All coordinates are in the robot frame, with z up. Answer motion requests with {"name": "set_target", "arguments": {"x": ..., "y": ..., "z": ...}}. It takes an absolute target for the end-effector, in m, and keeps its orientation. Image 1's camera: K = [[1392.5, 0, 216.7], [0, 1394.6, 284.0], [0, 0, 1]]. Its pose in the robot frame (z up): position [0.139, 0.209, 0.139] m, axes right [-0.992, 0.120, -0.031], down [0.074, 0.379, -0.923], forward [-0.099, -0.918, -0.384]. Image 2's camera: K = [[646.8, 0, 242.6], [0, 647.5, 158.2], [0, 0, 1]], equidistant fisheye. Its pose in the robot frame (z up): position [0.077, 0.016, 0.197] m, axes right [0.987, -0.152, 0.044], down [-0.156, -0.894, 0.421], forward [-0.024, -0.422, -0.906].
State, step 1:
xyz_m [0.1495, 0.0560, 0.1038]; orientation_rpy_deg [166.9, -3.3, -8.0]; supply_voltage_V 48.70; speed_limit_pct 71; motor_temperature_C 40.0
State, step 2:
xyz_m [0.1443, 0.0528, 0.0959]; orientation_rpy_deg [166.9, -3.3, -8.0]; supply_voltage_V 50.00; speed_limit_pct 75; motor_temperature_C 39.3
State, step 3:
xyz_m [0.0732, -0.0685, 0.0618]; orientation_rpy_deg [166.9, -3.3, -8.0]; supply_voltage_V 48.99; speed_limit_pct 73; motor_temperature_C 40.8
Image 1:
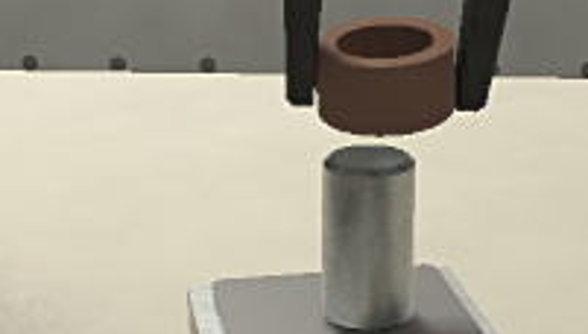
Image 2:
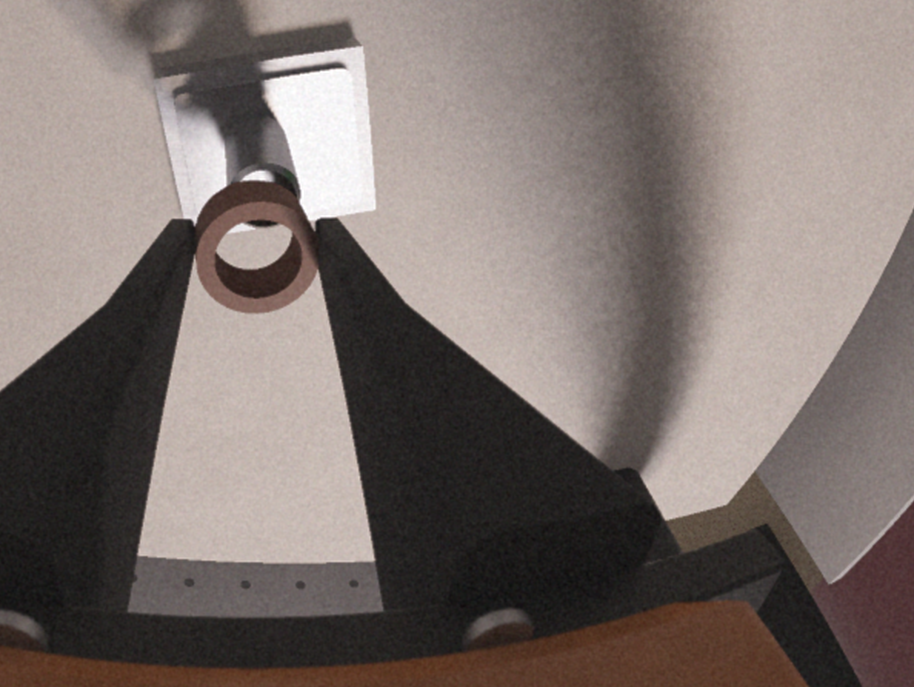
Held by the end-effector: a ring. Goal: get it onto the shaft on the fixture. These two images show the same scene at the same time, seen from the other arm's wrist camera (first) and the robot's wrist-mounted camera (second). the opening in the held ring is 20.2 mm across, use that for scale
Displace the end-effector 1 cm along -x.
{"name": "set_target", "arguments": {"x": 0.0632, "y": -0.0685, "z": 0.0618}}
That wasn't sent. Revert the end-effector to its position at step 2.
{"name": "set_target", "arguments": {"x": 0.1443, "y": 0.0528, "z": 0.0959}}
